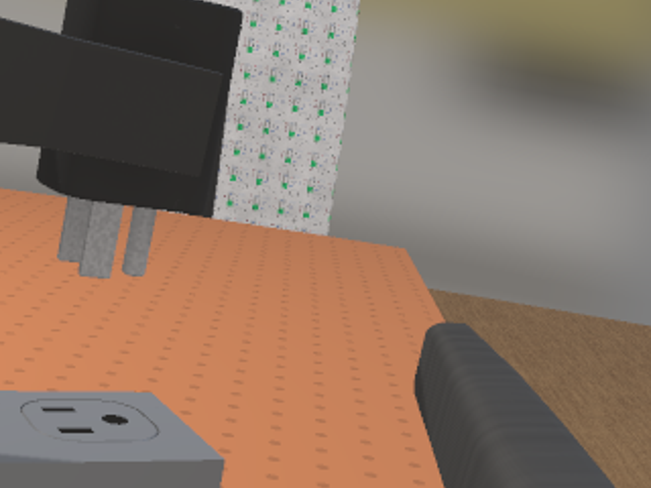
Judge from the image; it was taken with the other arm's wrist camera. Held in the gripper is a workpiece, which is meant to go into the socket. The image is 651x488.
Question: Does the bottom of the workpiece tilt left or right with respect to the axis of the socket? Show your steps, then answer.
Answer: Bottom at [106, 271]
50 mm back along its center line: [151, 25]
If it were straight, that would be at [135, 22]
The difference has a component of 16.3 px right
At about 5.13 px/mm, that's 16.3 / 5.13 = 3.2 mm
Its rear end leans asin(3.2 / 50) = 4° that way, so its bottom points left
Final answer: Left
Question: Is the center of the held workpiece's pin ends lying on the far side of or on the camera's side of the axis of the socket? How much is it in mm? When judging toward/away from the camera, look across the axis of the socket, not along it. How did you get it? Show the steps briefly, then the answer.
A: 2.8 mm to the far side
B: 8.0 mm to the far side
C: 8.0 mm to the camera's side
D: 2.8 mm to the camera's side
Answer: Bottom at [106, 271], socket at [89, 419]
Gap along the axis ≈ 34.5 mm
Pushed straight in, it lands at [86, 432]
Its miss has a component of 12.7 px towards the camera
Scale that way ≈ 1.58 px/mm
Offset = 12.7 / 1.58 = 8.0 mm
Final answer: C
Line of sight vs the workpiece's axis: 79 degrees
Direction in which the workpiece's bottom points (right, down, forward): [-0.17, 0.96, 0.24]
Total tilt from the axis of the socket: 4 degrees
